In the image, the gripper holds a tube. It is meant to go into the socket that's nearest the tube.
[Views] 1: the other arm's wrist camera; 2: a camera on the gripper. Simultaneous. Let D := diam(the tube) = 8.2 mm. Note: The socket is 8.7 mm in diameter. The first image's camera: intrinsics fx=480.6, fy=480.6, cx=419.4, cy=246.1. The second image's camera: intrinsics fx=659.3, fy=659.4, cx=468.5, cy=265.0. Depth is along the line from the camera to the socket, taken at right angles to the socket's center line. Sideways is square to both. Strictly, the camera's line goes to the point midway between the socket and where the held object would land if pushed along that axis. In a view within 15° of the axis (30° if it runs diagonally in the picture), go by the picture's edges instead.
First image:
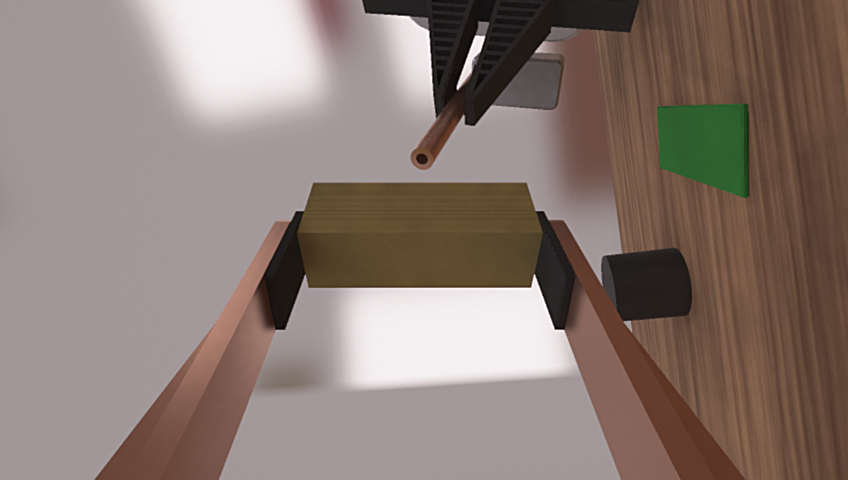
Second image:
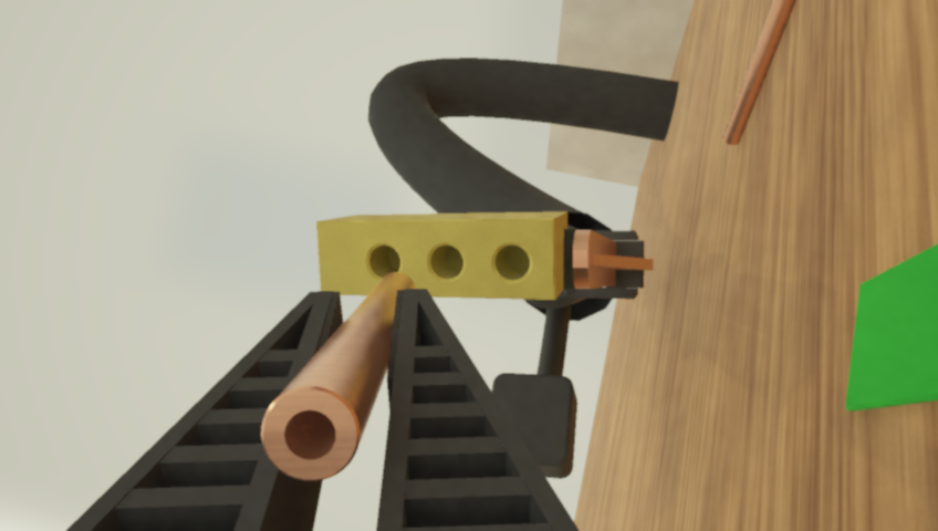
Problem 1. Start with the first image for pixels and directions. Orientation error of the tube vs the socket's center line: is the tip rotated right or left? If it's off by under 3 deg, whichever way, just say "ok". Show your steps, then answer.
Tip at (421, 159)
50 mm back along its center line: (457, 106)
If it were straight, that would be at (421, 99)
The difference has a component of 35.7 px right
At about 2.39 px/mm, that's 35.7 / 2.39 = 14.9 mm
Its tail end leans asin(14.9 / 50) = 17° that way, so its tip points left
So: Left

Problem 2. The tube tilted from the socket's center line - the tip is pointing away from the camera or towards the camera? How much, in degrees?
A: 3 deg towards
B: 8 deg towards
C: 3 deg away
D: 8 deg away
A

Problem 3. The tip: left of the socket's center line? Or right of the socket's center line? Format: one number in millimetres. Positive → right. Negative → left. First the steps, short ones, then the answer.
Tip at (421, 159), socket at (433, 206)
Gap along the axis ≈ 24.0 mm
Pushed straight in, it lands at (422, 198)
Its miss has a component of 11.3 px left
Scale that way ≈ 3.3 px/mm
Offset = 11.3 / 3.3 = 3.4 mm
So: -3.4

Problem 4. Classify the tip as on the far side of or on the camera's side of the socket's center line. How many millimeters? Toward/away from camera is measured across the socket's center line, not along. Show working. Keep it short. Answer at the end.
The first image: tip at (421, 159), socket at (433, 206)
The second image: tip at (397, 290), socket at (445, 262)
Let g be the gap along the axis, d the offset away from the first image's camera, and s the offset to the right in the first image
s ≈ -3.4 mm
In the first image it looks 16.2 mm out along the axis: 0.57 g - 0.82 d - 0.02 s = 16.2
In the second image it looks 1.2 mm across the axis (down is positive): -0.9 d + 0.43 s = 1.2
Solving: g = 24.0 mm, d = -3.0 mm
So: Camera's side, 3.0 mm

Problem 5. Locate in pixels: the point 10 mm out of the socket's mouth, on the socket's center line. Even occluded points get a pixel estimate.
(432, 188)

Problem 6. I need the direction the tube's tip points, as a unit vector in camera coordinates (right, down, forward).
[-0.30, 0.58, -0.76]

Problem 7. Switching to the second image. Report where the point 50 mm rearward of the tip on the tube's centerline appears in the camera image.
(368, 338)

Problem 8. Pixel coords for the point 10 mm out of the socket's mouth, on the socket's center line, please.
(432, 268)

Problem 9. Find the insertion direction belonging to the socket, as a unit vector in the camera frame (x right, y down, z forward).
[0.27, -0.14, 0.95]

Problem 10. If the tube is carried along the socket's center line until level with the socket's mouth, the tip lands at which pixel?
(433, 273)

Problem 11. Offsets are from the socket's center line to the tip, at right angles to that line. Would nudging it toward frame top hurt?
No

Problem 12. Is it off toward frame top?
No
